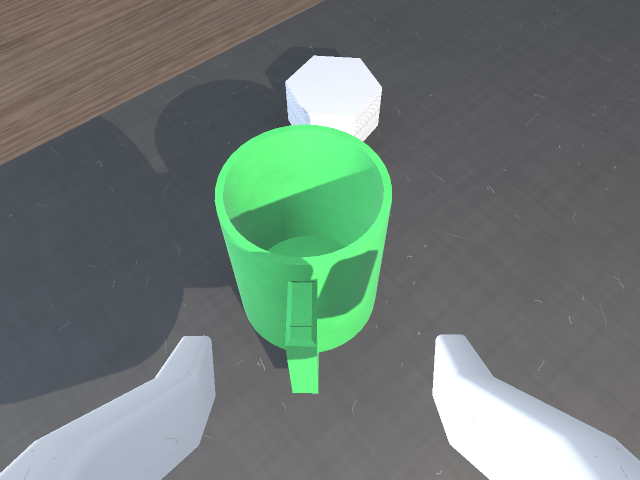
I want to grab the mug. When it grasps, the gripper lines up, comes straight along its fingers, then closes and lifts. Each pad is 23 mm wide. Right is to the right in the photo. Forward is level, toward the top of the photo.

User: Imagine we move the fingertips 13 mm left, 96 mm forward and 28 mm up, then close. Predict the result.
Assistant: The fingers miss it, and close on air.

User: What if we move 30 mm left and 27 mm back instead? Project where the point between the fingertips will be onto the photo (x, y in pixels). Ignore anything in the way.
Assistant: (219, 457)
